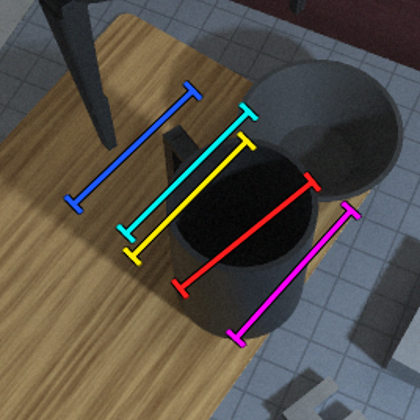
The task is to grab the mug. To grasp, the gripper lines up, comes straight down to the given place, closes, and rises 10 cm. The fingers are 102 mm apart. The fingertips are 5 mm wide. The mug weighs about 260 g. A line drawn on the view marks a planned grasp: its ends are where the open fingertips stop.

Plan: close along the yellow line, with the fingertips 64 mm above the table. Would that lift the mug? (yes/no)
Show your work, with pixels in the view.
Open fingertips: (132, 256) and (246, 140)
Way in: clear.
The fingers overlap it by 40 mm from their tips.
Width at the pads: 23 mm
Once gripped, the pads press on it head-on.
Weight: about 260 g
Center of mass: (234, 242), 33 mm horizontally from the middle of where it's gripped
The pads can hold that.
Answer: yes
